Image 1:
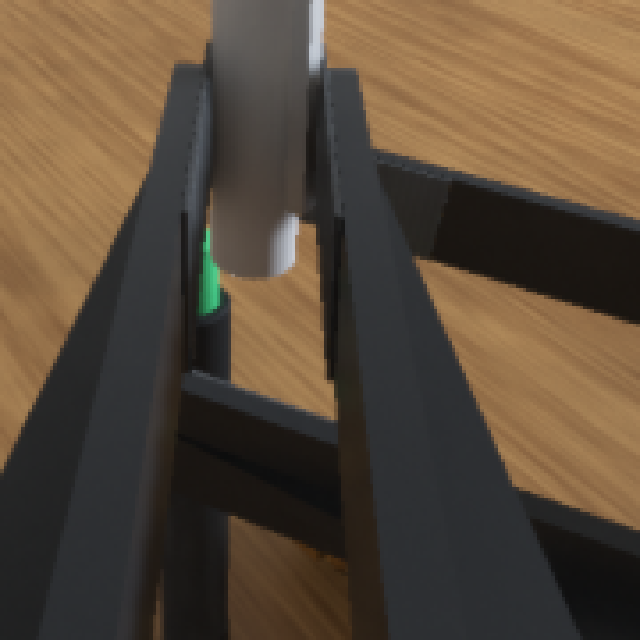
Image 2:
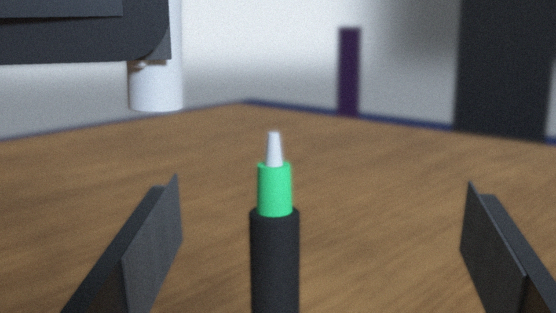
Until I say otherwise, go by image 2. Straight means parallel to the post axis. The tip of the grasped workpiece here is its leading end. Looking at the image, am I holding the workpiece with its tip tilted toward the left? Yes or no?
Yes
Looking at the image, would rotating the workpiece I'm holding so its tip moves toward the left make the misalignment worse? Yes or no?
Yes
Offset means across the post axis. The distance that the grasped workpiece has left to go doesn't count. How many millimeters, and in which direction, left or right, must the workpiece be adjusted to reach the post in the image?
26.1 mm, right
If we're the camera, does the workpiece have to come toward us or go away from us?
away from us
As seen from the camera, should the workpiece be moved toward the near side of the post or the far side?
far
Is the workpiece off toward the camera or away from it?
toward
